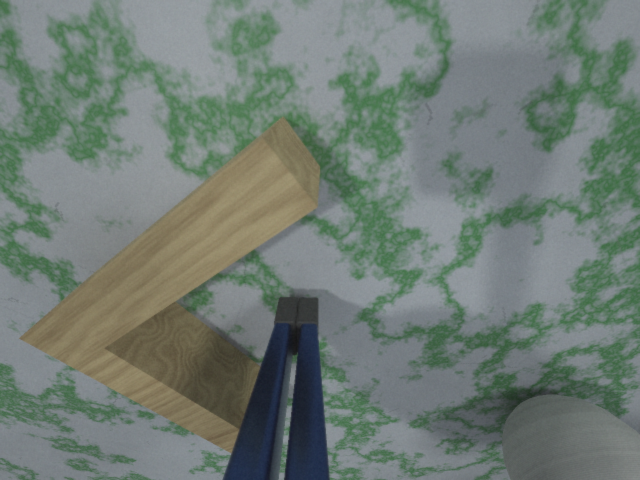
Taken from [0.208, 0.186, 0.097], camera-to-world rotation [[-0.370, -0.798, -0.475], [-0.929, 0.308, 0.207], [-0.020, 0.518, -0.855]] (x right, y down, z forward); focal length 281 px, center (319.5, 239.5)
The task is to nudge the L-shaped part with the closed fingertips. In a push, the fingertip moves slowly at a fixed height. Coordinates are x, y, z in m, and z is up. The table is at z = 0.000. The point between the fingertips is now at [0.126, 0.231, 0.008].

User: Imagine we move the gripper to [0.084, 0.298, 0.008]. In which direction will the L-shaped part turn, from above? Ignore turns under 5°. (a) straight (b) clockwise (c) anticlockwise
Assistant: b
